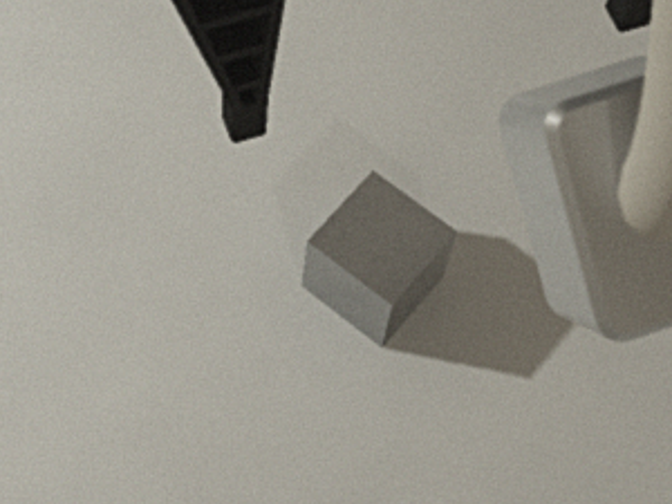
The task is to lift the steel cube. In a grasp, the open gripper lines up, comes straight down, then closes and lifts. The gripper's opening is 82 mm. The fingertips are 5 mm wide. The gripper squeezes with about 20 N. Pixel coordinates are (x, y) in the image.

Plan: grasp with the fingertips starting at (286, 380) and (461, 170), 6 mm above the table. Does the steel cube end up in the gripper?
Yes.
